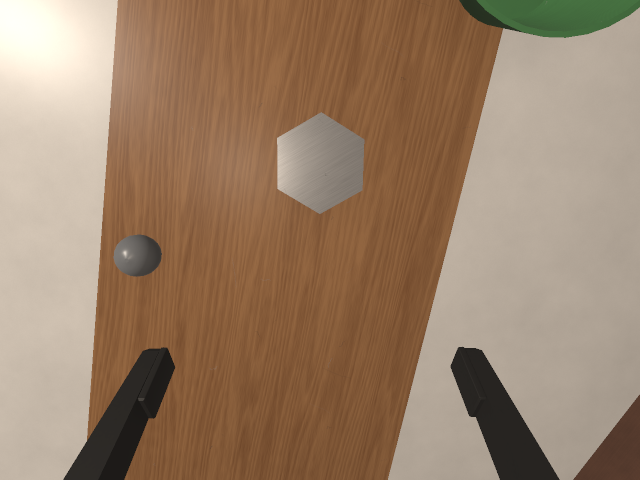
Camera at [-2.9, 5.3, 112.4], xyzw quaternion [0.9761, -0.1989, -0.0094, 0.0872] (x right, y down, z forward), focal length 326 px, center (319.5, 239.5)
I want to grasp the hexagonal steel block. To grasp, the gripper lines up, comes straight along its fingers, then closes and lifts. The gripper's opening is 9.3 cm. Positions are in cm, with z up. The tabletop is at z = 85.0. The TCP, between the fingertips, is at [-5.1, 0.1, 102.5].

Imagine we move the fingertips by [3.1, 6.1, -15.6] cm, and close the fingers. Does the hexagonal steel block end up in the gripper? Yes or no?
Yes

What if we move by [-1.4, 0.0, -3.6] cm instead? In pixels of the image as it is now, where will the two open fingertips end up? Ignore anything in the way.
[177, 325] and [388, 325]

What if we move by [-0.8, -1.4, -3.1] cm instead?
[200, 352] and [416, 352]
